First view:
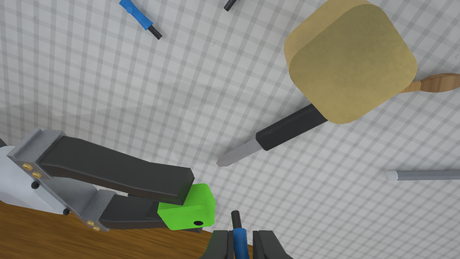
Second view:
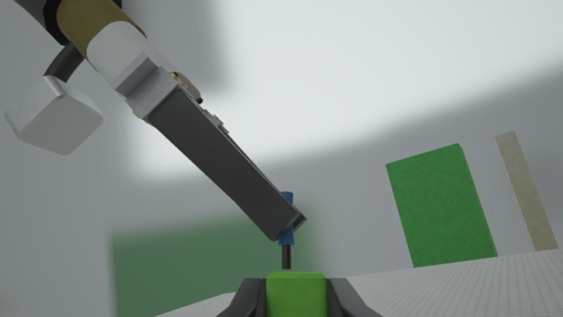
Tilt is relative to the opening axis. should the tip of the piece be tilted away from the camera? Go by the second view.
yes

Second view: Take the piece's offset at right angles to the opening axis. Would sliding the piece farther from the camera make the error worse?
Yes

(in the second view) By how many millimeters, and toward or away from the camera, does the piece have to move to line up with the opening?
23.1 mm toward the camera.

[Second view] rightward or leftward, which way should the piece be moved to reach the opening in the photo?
rightward

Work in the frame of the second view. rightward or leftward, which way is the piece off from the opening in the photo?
leftward

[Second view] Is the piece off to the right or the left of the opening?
It's off to the left.
